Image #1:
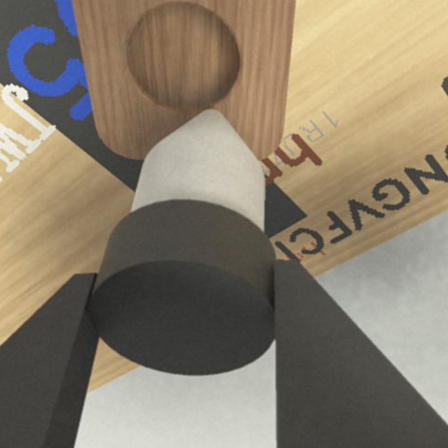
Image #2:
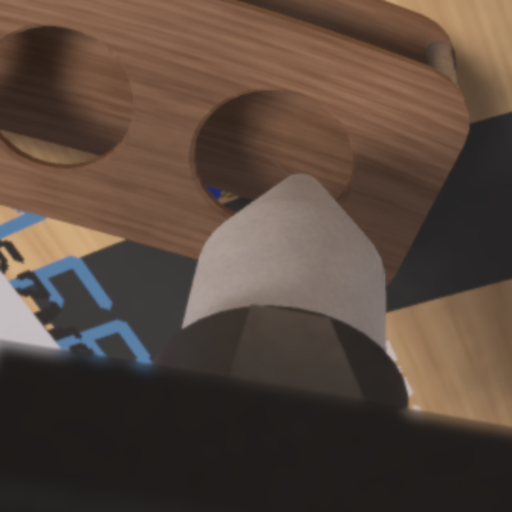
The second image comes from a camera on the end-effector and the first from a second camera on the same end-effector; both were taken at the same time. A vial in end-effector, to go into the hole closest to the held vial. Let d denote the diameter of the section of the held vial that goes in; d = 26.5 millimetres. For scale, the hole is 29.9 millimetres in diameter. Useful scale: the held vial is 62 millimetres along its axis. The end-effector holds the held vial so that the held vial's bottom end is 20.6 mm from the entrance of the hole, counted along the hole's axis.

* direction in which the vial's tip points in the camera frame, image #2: [0.05, -0.75, 0.66]
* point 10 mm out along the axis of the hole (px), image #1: (179, 82)
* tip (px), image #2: (301, 191)
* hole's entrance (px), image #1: (183, 63)
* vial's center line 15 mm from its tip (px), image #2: (294, 245)
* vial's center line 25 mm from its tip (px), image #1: (202, 187)

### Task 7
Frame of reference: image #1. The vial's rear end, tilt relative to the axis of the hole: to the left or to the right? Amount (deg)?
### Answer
left, 1°

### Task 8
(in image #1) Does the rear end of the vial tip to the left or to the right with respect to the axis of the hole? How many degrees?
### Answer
left, 1°

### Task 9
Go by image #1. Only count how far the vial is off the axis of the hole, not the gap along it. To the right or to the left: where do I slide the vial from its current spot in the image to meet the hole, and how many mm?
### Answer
To the left, 9 mm
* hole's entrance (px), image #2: (272, 164)
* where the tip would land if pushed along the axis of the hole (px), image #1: (216, 78)

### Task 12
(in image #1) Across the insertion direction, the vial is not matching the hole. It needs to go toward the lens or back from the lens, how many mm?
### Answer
Toward the lens, 2 mm.
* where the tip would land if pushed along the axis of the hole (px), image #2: (308, 131)
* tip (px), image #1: (211, 121)
